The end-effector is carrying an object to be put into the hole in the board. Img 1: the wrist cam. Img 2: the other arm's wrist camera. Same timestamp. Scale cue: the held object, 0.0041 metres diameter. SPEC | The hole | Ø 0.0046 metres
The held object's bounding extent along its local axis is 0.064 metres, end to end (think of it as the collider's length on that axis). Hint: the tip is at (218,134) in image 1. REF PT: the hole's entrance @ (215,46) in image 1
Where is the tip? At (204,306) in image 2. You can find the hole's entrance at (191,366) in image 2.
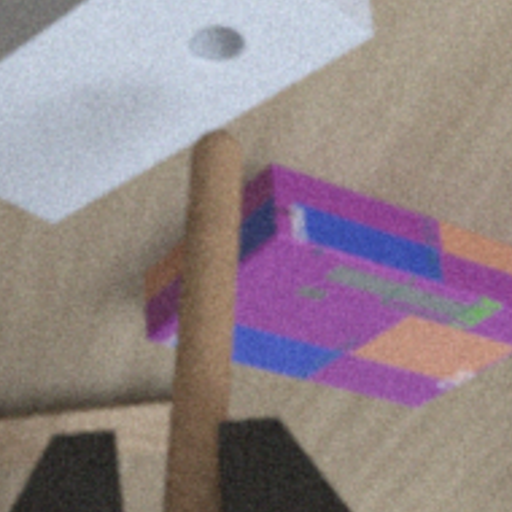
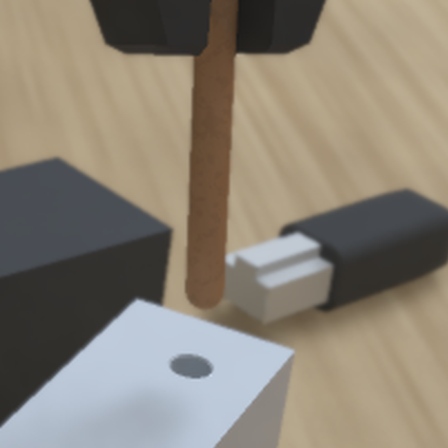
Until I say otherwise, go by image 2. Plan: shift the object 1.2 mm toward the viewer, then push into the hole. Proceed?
No. That move goes the wrong way. Swing the object's rear end 5° to the right and 3° away from the viewer, pivoting on its tip. Move the object 1.2 mm away from the viewer. Then push it straight in.
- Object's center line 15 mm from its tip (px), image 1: (207,298)
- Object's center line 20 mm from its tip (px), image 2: (211,136)
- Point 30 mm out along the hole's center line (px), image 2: (228,111)
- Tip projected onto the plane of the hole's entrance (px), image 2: (194,372)
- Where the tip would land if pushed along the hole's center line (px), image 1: (213,56)

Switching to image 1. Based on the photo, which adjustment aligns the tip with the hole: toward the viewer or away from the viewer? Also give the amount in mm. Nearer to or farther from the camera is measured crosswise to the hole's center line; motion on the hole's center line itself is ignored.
1.2 mm toward
